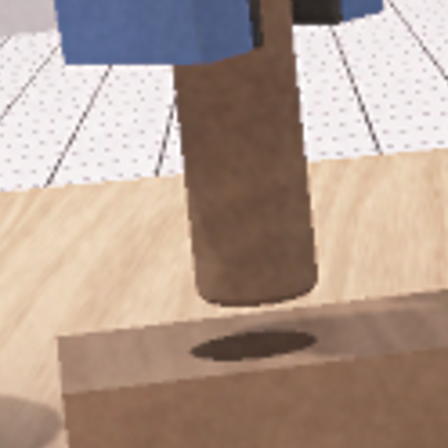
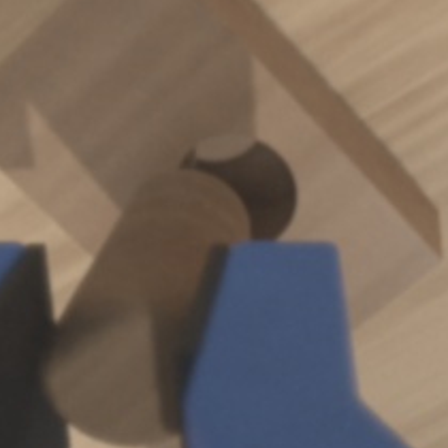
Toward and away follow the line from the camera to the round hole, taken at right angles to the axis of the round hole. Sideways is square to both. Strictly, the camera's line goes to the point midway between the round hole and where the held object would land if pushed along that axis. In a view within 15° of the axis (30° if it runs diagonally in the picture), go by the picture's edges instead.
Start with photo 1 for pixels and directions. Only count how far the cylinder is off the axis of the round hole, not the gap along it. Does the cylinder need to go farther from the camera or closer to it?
Closer to the camera, by 5 mm.

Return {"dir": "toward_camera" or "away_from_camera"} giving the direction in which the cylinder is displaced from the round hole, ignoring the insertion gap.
{"dir": "away_from_camera"}

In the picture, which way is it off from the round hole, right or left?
right

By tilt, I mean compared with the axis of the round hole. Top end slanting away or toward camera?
toward

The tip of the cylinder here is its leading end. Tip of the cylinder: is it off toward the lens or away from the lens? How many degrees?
Away from the lens, 2.4°

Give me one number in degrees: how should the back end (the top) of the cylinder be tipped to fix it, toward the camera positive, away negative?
-2.4°
